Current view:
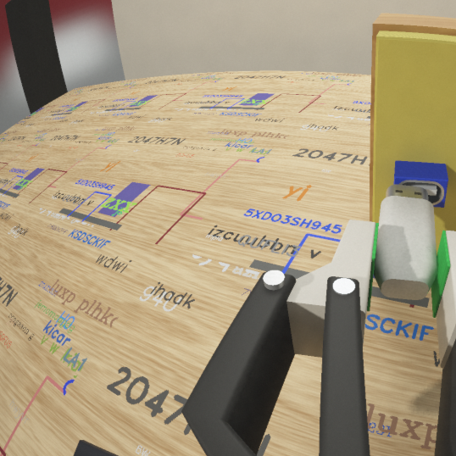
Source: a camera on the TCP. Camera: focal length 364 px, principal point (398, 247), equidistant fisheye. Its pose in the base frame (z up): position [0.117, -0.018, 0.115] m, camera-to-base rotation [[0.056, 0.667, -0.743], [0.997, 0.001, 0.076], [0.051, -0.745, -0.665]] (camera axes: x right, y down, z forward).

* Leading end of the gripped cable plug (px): (407, 194)
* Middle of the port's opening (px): (420, 192)
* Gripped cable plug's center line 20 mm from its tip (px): (406, 233)
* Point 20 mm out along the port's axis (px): (421, 227)
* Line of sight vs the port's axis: 33°
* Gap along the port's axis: 1.0 mm
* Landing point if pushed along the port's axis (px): (407, 192)
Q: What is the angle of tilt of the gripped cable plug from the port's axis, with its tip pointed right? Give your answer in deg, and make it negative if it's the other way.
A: 1
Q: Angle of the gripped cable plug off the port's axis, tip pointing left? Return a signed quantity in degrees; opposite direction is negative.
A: -1
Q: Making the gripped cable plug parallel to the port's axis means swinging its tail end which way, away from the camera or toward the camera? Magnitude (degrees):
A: 4° toward
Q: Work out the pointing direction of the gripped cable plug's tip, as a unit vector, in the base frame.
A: [-0.99, 0.08, 0.07]
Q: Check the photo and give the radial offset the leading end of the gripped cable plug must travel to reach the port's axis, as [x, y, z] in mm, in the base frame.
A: [0.4, 4.6, 0.2]
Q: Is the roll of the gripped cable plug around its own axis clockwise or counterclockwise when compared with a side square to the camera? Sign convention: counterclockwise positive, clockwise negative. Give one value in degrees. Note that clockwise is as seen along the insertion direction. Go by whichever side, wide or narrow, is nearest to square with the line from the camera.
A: -7
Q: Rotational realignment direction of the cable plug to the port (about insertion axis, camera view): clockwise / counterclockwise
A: counterclockwise
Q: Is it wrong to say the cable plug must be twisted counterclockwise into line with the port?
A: No
